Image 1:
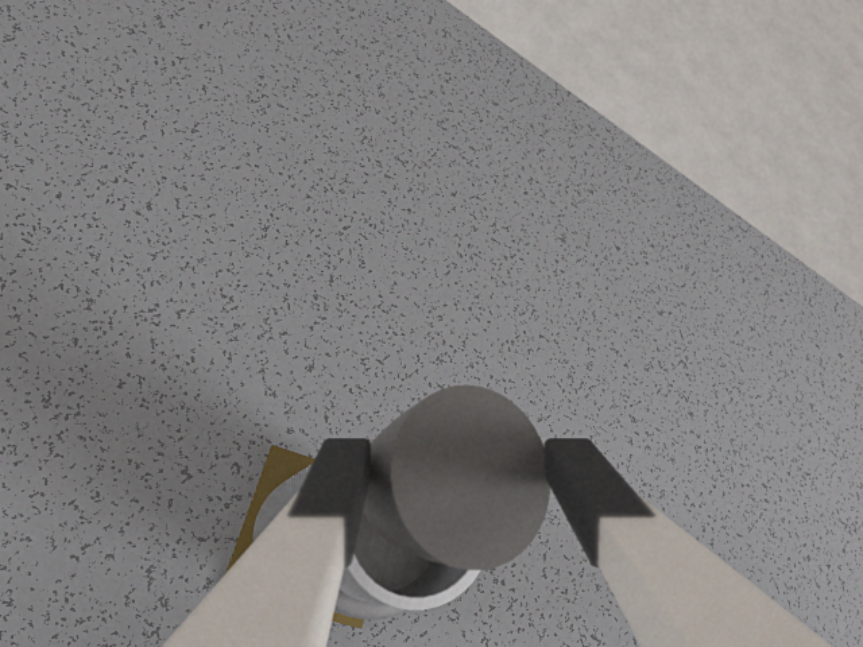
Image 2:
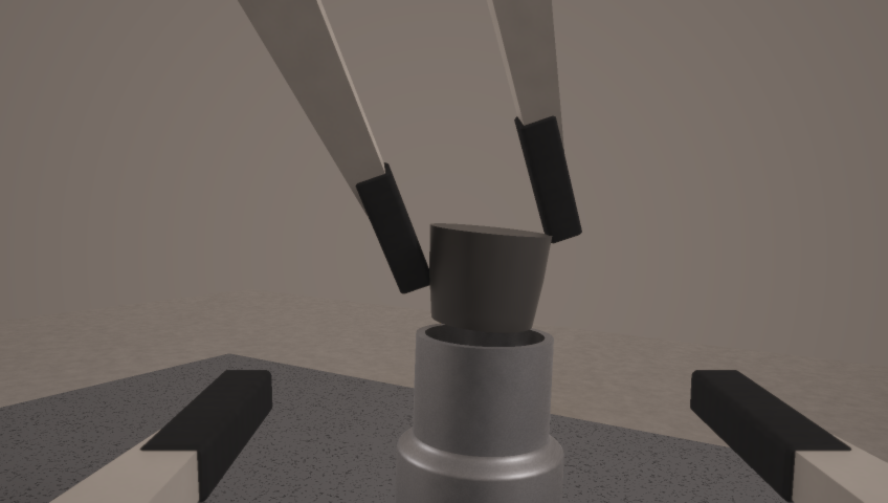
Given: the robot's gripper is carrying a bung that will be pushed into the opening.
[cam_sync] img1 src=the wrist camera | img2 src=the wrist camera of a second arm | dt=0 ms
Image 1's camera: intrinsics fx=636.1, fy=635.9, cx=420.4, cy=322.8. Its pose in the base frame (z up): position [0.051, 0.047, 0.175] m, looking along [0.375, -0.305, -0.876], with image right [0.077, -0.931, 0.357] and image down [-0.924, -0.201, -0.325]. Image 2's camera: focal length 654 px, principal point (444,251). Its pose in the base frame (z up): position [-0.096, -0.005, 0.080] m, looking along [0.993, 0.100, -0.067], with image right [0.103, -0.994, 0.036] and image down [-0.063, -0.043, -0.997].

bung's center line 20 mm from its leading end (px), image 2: (489,243)
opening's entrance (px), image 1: (417,518)
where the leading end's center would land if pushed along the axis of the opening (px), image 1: (415,484)
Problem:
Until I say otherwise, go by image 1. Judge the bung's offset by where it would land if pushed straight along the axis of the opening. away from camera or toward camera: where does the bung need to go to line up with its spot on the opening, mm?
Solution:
toward camera, 1.0 mm
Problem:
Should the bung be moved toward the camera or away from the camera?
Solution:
toward the camera
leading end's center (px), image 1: (419,483)
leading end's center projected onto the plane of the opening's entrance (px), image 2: (481,329)
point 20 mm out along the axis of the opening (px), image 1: (458,512)
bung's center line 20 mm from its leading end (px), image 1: (465,475)
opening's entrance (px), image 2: (484,334)
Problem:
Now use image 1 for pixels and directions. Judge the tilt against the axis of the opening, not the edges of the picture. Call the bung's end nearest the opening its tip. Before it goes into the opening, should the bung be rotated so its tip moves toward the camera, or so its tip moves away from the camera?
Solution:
It should be rotated so its tip moves away from the camera.
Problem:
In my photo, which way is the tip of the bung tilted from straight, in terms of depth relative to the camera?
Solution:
Toward the camera
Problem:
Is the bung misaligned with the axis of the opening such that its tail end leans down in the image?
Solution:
yes
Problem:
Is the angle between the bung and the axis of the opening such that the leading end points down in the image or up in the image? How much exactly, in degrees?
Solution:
up, 2.4 deg
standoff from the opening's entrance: 2.2 mm
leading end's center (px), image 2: (481,320)
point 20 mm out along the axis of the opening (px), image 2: (487,252)
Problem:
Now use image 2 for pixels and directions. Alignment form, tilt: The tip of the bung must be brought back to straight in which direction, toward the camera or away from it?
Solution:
The tip must be brought back 1.6° toward the camera.
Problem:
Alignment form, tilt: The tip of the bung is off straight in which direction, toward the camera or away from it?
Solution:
The tip is off straight by 1.6° away from the camera.
